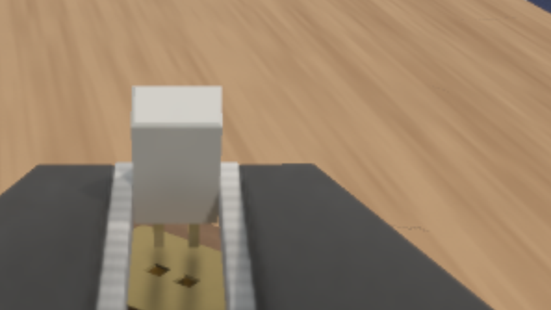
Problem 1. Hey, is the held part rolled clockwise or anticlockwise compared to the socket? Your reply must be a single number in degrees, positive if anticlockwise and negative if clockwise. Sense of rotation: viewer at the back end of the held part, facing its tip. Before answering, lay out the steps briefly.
Across its tip, its midline runs from [153, 243] to [198, 243]
Matched to the socket, that would run from [158, 232] to [194, 254]
So it's rolled about 36° anticlockwise
Answer: 36

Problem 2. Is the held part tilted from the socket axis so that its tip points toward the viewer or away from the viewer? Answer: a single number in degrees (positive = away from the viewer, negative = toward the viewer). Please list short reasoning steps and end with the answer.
If it were straight, the held part would be seen about 63° from end-on
It's seen about 32° from end-on
Its back end leans 63 - 32 = 31° toward the viewer, so its tip points away from the viewer
Answer: 31

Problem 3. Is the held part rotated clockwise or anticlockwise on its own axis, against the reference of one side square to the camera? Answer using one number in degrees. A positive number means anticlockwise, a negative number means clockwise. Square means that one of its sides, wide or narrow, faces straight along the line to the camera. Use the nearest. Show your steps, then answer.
Across its tip, its midline runs from [153, 243] to [198, 243]
Square to the camera, that would run from [153, 243] to [198, 243]
So it's rolled about 0°
Answer: 0

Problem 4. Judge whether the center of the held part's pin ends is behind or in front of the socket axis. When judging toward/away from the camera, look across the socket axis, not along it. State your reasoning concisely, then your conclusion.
Tip at [176, 243], socket at [171, 275]
Gap along the axis ≈ 0.5 mm
Pushed straight in, it lands at [176, 248]
Its miss has a component of 27.4 px away from the viewer
Scale that way ≈ 4.76 px/mm
Offset = 27.4 / 4.76 = 5.8 mm
Answer: Behind

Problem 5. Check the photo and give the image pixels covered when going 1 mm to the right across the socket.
10.3

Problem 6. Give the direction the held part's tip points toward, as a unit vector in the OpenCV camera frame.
[-0.02, 0.68, 0.74]

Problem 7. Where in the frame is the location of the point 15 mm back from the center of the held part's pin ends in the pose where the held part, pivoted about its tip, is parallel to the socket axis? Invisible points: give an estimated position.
[183, 104]
